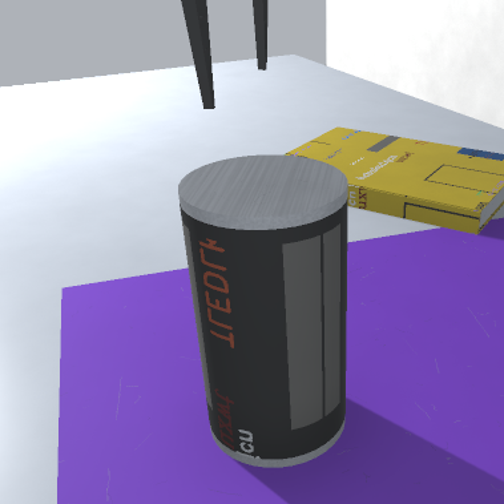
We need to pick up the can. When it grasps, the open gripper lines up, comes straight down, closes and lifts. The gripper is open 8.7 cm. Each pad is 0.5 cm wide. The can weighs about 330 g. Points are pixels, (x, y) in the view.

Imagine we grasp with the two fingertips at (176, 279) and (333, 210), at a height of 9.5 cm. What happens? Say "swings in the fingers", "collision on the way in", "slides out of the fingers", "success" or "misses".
success
